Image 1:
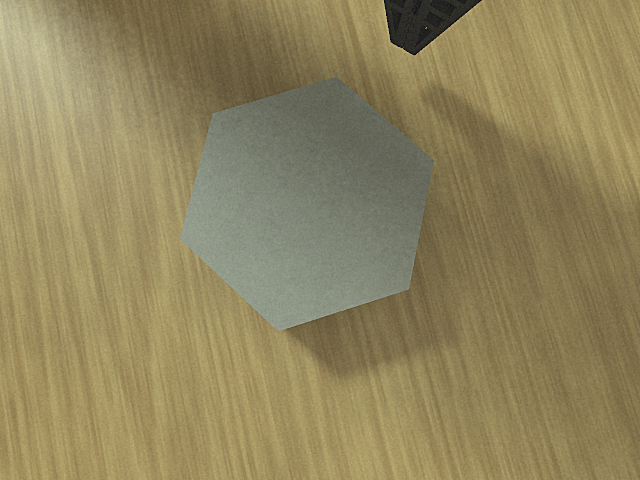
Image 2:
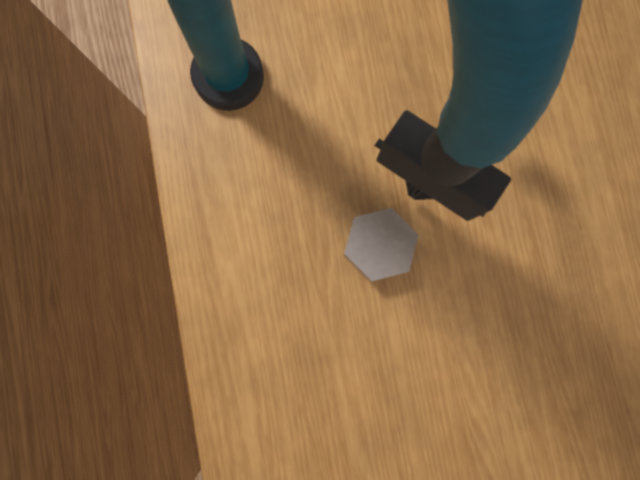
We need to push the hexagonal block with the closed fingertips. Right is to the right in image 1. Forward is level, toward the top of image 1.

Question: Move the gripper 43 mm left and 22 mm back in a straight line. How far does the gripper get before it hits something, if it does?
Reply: About 31 mm
